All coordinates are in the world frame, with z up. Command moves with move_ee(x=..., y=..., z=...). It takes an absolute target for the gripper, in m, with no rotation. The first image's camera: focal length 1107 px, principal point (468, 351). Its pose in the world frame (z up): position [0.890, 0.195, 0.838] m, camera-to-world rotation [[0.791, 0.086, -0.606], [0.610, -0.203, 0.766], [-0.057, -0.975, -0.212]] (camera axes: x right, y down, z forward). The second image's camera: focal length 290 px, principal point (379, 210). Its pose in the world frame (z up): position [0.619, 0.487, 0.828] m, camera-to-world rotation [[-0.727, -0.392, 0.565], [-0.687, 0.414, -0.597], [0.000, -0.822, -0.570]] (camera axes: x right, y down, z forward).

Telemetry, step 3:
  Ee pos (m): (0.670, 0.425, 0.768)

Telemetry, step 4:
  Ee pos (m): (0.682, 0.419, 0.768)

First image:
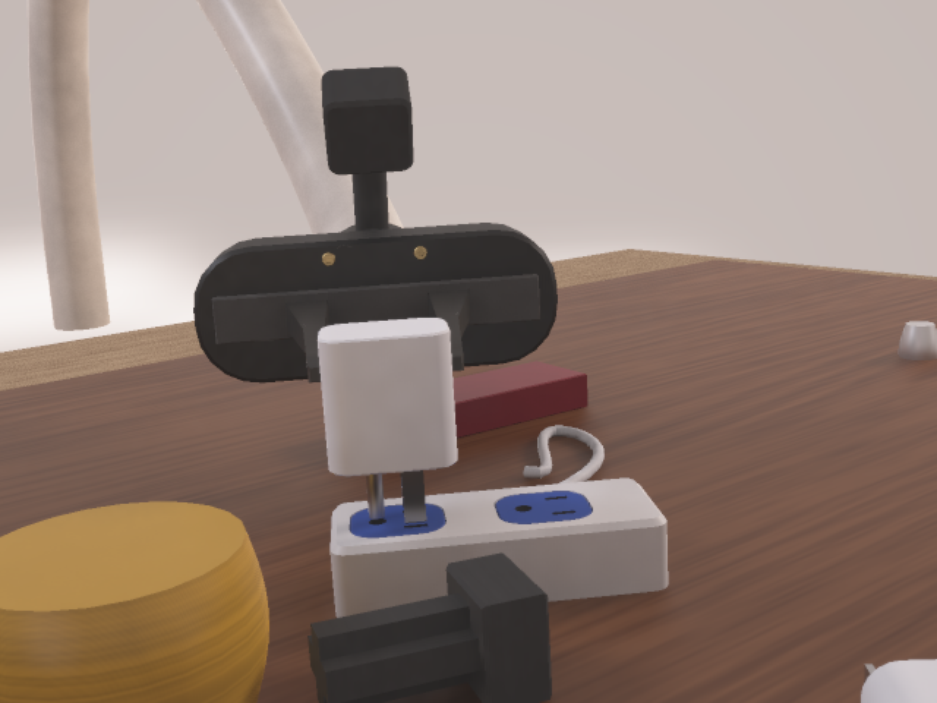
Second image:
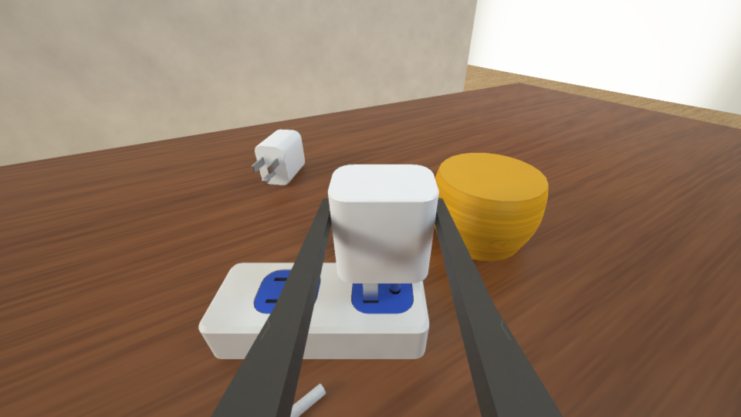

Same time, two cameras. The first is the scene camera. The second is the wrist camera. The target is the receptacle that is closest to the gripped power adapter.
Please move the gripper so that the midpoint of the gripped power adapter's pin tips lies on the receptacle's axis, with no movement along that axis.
move_ee(x=0.682, y=0.419, z=0.768)

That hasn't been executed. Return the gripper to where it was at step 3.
move_ee(x=0.670, y=0.425, z=0.768)

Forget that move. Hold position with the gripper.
move_ee(x=0.682, y=0.419, z=0.768)
